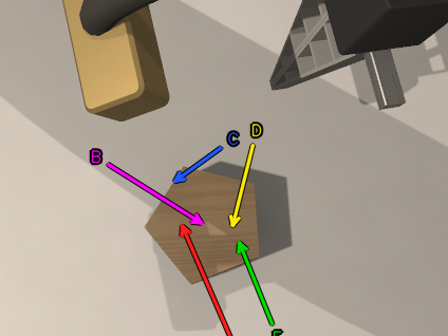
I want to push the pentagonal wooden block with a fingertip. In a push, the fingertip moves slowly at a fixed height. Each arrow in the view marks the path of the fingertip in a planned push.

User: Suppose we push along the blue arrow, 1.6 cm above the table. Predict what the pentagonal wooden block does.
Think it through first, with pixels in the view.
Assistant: The push goes from (220, 147) to (175, 180).
In the view, it goes mostly left.
The center of mass is at (207, 225).
The push's line passes above the center of mass.
Pushing left, above the center of mass, turns it counterclockwise.
Answer: It slides, and turns counterclockwise by about 20° (seen from above).
